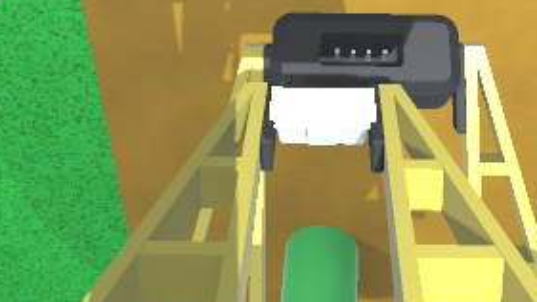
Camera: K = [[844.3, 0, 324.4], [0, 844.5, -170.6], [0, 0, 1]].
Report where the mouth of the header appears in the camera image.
[361, 49]
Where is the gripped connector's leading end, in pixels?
[322, 127]
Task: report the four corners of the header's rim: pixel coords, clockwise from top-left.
[319, 32], [403, 33], [404, 66], [319, 65]
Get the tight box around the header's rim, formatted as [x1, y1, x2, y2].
[319, 32, 404, 66]
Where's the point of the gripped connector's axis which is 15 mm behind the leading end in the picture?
[322, 112]
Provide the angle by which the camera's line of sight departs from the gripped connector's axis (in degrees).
9°
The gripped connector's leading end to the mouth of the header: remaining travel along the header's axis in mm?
Hard to tell when looking along the axis: about 0 to 13 mm. A look from the side would help.
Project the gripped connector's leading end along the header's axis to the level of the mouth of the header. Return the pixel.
[322, 127]
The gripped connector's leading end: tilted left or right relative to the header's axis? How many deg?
0°
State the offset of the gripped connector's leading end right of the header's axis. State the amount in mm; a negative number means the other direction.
-7
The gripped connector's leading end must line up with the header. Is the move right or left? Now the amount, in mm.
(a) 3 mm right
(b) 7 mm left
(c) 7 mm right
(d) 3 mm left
c
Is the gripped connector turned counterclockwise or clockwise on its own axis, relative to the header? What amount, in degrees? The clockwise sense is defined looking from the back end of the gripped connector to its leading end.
0°
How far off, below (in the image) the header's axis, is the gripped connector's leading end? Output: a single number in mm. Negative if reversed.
14
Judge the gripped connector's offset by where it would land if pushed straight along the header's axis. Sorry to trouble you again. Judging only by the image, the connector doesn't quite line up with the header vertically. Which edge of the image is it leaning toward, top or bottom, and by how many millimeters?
Bottom, 14 mm
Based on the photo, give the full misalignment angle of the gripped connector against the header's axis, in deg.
0°
